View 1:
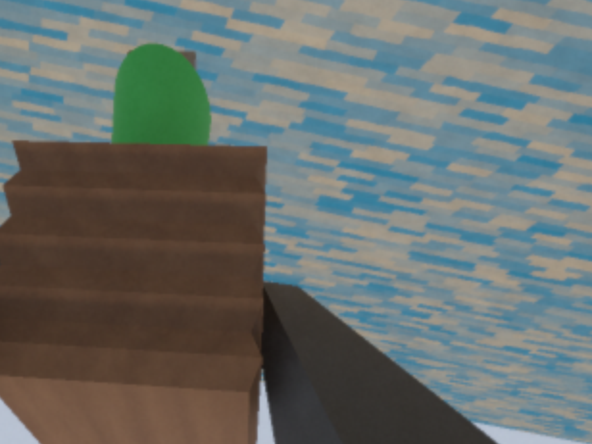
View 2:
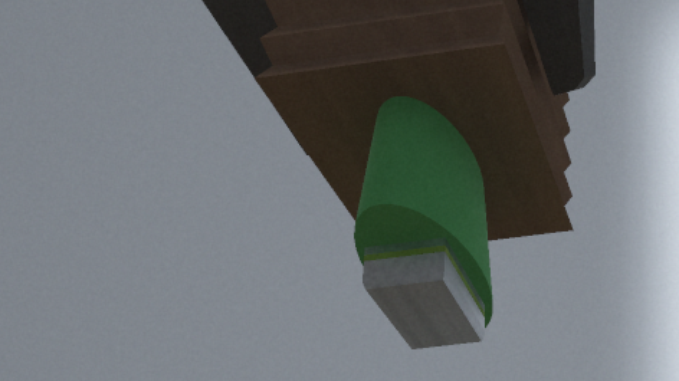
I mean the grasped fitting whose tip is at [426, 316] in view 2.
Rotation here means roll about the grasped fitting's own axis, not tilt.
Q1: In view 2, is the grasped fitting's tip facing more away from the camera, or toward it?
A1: toward
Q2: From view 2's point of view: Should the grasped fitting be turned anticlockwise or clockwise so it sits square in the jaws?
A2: anticlockwise
